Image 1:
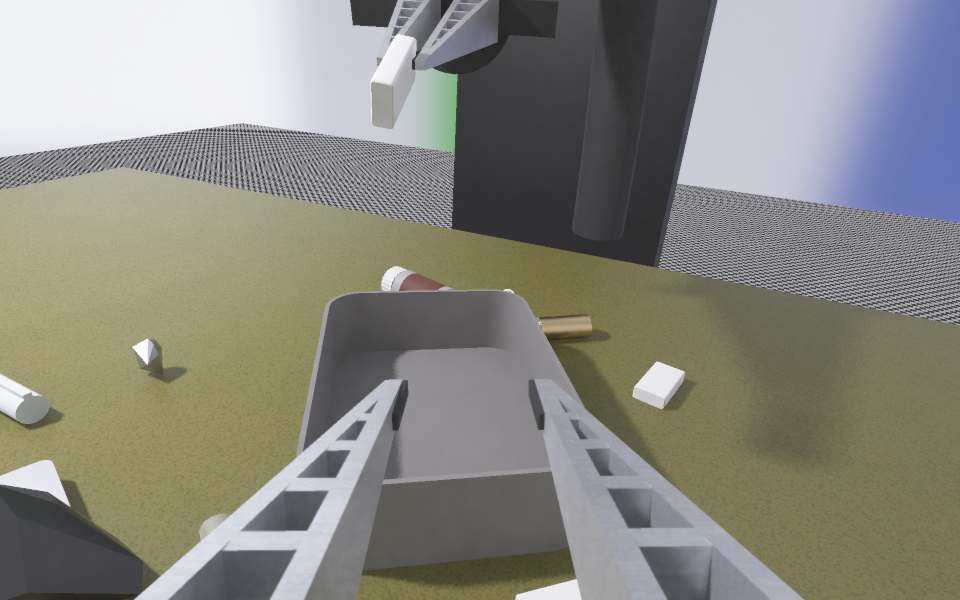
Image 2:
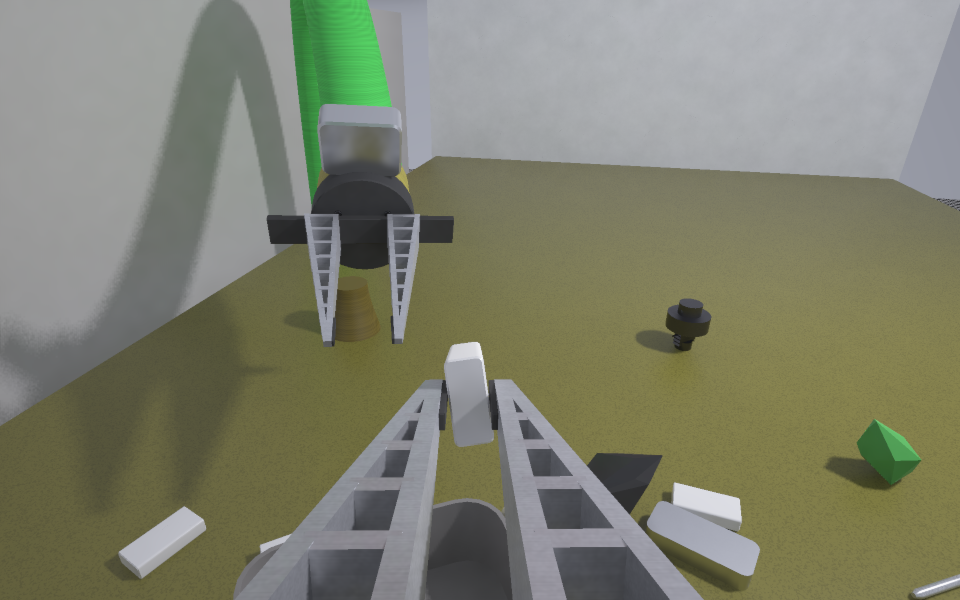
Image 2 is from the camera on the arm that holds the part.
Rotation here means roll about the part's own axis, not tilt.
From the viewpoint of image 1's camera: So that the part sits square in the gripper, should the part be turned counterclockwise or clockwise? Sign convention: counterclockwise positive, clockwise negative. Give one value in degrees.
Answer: 8
